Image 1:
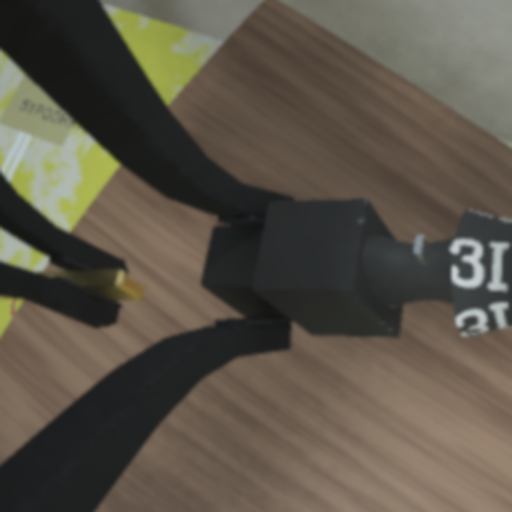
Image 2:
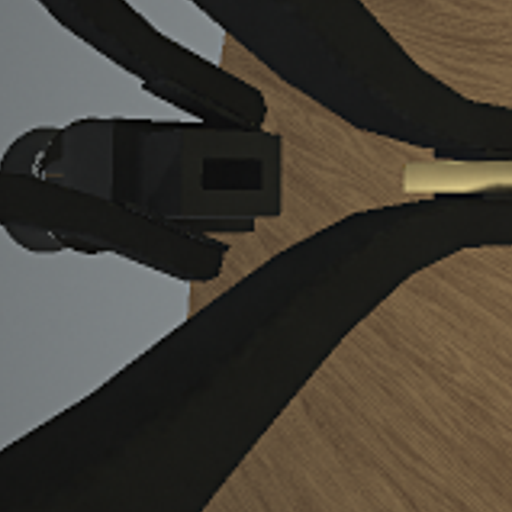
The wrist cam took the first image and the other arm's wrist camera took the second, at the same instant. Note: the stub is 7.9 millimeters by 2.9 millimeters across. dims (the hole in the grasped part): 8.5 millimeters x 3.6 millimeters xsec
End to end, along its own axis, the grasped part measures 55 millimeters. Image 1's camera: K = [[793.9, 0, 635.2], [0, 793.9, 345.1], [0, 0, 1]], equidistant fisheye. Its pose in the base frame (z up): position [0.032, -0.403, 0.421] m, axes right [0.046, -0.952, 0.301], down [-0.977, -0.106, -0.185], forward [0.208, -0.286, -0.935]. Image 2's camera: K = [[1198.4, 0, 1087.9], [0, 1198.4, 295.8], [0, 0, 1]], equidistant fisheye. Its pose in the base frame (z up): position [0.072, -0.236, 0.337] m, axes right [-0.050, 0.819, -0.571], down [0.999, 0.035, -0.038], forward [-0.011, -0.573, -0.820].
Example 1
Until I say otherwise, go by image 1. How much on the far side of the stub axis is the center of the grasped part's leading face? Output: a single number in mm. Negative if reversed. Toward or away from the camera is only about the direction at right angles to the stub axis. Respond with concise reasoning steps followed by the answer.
Image 1: leading end at (227, 272), stub at (133, 285)
Image 2: leading end at (232, 174), stub at (426, 178)
Let g be the gap along the axis, d the offset away from image 1's camera, and s the offset downward in image 1
s ≈ -2.0 mm
In image 1 it looks 14.7 mm out along the axis: 0.76 g + 0.65 d + 0.01 s = 14.7
In image 2 it looks 22.9 mm out along the axis: 0.7 g - 0.66 d - 0.28 s = 22.9
Solving: g = 25.3 mm, d = -7.0 mm
So: -7.0
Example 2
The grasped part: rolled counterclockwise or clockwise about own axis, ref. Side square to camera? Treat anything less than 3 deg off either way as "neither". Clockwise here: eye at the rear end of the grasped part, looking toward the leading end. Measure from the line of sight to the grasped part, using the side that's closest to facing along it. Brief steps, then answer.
Across its leading end, its midline runs from (222, 302) to (233, 243)
Square to the camera, that would run from (227, 304) to (228, 241)
So it's rolled about 21° clockwise
So: Clockwise
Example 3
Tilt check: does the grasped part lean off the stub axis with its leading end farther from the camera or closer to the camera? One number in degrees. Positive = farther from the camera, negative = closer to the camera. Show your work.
If it were straight, the grasped part would be seen about 56° from end-on
It's seen about 59° from end-on
Its rear end leans 59 - 56 = 3° farther from the camera, so its leading end points closer to the camera
So: -3
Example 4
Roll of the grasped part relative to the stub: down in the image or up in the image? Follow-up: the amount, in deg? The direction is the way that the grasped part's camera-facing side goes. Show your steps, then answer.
Across its leading end, its midline runs from (222, 302) to (233, 243)
Matched to the stub, that would run from (222, 302) to (233, 243)
So it's rolled about 0°
So: 0 deg
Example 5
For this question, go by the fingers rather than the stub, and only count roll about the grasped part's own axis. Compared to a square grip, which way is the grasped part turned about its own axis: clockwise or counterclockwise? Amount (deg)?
20 deg clockwise
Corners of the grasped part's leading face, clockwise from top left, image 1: (211, 224), (253, 261), (243, 317), (198, 285)
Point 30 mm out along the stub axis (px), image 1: (275, 285)
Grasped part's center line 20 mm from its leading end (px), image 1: (346, 272)
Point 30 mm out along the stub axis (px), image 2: (259, 181)
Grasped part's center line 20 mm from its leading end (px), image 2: (152, 180)
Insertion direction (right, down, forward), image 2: [0.97, 0.05, -0.24]
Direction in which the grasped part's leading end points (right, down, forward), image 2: [0.96, 0.03, -0.29]
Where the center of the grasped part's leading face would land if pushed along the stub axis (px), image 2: (375, 170)
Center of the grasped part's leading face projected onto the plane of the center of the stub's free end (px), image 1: (107, 273)
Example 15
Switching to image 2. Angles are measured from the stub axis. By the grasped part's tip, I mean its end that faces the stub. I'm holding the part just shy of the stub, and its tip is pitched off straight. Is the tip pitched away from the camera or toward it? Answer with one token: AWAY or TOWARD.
TOWARD
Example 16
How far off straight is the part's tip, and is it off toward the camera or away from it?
3°, toward the camera
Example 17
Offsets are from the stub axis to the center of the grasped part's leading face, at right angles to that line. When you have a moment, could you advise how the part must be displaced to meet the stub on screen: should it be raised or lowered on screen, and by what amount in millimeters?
Lowered, 0.9 mm
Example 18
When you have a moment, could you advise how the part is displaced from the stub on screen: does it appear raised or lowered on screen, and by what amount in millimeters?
Raised, 0.9 mm
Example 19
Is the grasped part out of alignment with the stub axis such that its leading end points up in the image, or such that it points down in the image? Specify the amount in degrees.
1 deg up
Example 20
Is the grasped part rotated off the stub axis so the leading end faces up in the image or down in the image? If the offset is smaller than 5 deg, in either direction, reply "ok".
ok
